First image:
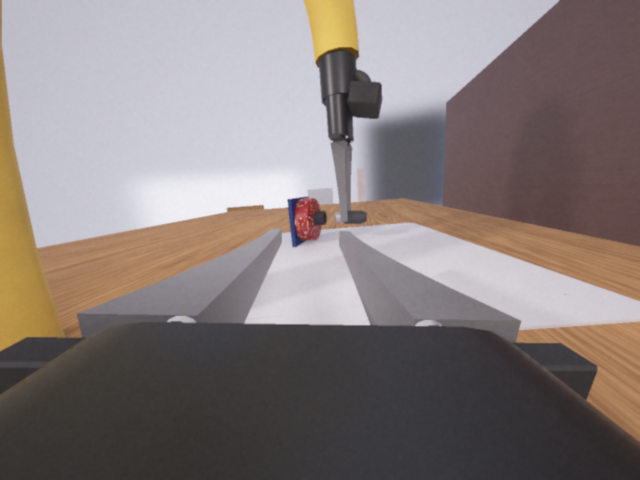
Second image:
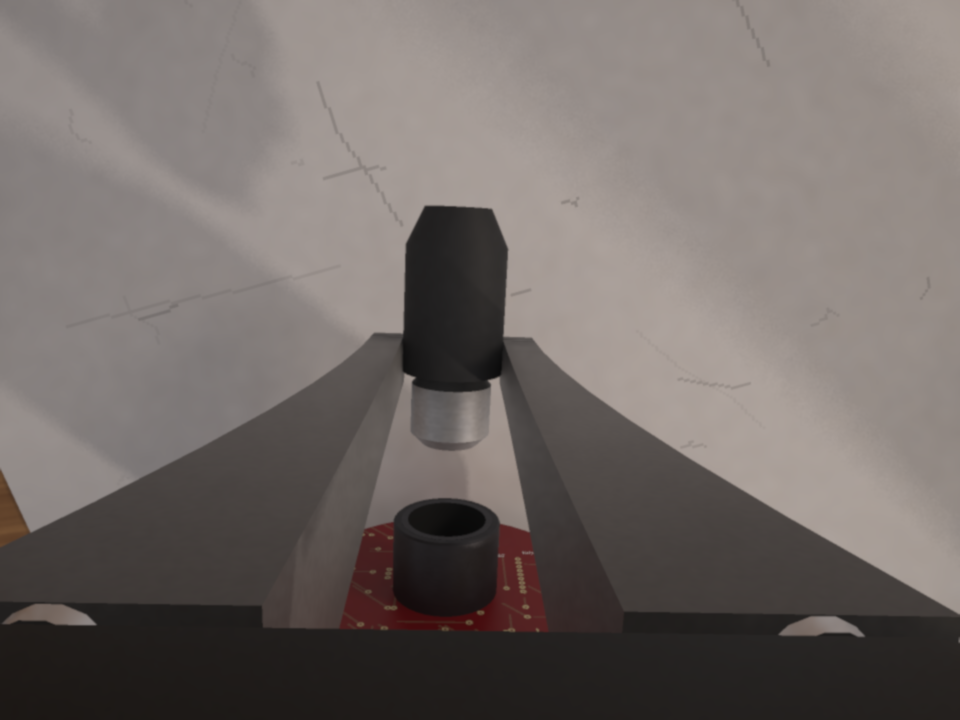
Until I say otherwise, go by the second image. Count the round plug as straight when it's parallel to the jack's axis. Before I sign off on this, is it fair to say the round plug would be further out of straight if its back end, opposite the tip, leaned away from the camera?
Yes
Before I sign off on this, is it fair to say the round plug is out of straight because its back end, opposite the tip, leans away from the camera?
Yes
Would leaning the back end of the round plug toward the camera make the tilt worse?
No
